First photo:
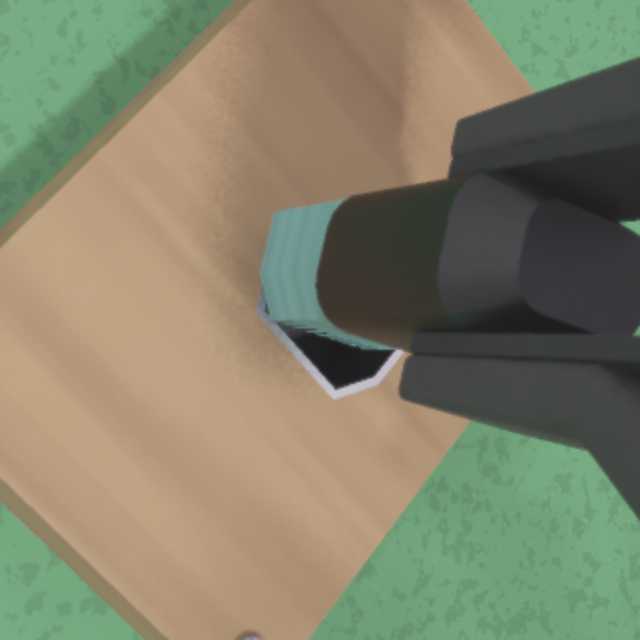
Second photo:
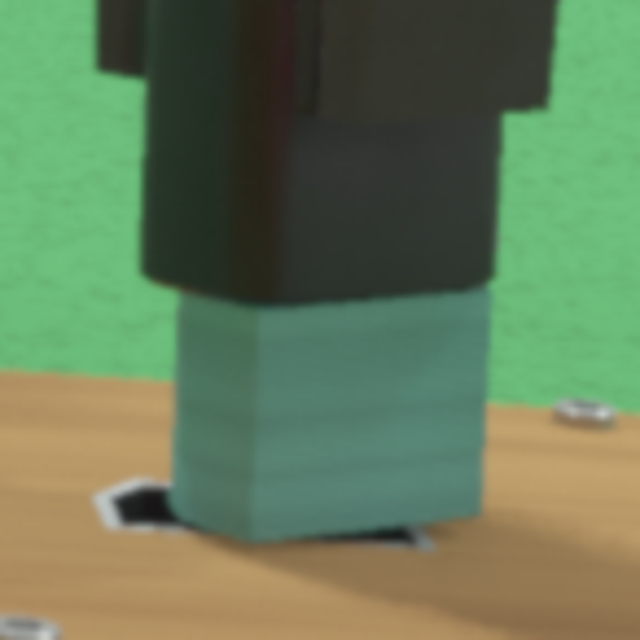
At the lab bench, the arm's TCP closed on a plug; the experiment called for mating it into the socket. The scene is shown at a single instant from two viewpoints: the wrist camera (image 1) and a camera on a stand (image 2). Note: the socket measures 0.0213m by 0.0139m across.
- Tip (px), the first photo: (327,284)
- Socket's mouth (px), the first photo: (331,313)
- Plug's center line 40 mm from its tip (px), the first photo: (550,272)
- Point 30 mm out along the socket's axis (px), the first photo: (480,296)
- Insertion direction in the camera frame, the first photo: [-0.42, 0.05, 0.91]
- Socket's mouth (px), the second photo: (257,513)
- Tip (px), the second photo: (308,513)
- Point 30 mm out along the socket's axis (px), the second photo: (297,104)
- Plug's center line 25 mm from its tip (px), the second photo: (322,169)
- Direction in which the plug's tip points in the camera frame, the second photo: [-0.02, 0.99, 0.16]
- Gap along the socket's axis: 0.7 mm
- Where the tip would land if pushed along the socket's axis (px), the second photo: (307,522)
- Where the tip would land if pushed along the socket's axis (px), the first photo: (324,285)
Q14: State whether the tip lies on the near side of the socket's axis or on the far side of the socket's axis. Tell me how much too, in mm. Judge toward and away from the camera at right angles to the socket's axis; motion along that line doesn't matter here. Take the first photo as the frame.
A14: Near side, 0.5 mm
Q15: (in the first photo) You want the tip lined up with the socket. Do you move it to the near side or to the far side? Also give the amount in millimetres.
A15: Far side, 0.5 mm
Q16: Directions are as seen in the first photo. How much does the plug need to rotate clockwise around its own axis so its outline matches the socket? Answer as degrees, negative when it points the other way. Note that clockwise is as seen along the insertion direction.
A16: 30
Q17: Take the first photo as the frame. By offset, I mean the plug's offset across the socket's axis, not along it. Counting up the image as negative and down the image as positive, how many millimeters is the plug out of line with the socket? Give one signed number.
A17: -3.9 mm
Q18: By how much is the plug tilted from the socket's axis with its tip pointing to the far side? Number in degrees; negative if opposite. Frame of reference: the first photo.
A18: -1
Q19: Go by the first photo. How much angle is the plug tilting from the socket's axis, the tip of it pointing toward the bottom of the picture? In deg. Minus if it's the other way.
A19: -3
